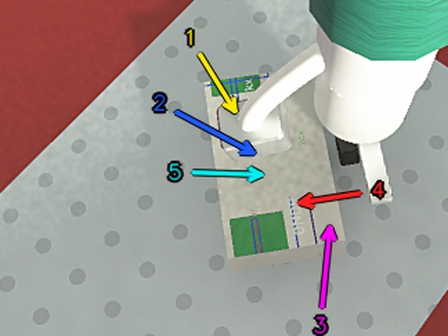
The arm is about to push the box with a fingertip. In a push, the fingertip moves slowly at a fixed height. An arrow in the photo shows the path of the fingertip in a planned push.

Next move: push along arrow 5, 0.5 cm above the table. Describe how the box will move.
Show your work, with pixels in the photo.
The push goes from (193, 172) to (261, 174).
In the photo, it goes mostly right.
The center of mass is at (271, 167). Projected to the push's height, it's at (271, 175).
The push's line passes through the center of mass.
Pushing right, through the center of mass, slides it with almost no turn.
Answer: It slides along with almost no turn.
